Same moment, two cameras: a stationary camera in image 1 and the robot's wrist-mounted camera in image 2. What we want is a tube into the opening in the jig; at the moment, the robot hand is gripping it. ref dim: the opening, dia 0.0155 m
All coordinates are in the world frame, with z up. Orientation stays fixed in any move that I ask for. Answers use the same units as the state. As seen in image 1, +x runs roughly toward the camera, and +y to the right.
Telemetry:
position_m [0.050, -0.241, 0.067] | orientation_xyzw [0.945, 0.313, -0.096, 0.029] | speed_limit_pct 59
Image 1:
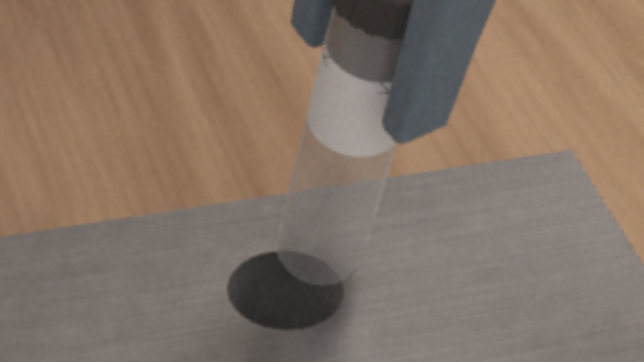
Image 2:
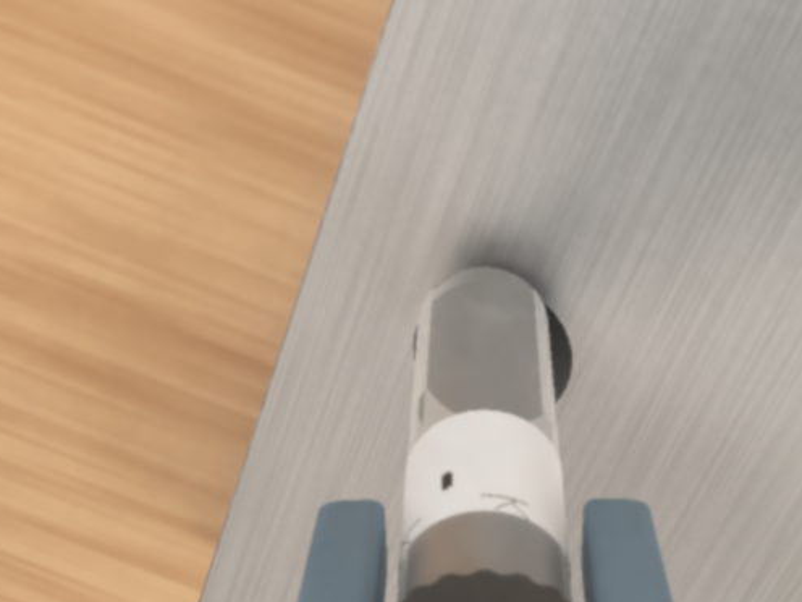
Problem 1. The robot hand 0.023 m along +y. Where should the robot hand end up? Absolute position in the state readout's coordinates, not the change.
[0.050, -0.218, 0.067]
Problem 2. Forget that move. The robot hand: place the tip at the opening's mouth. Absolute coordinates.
[0.053, -0.245, 0.063]
